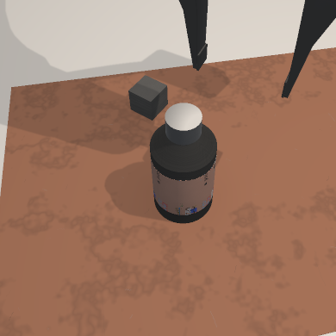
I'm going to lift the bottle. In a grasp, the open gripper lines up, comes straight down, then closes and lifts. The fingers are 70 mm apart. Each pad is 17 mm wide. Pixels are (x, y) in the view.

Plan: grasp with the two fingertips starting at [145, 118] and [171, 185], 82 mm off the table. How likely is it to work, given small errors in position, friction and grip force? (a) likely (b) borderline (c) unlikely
c
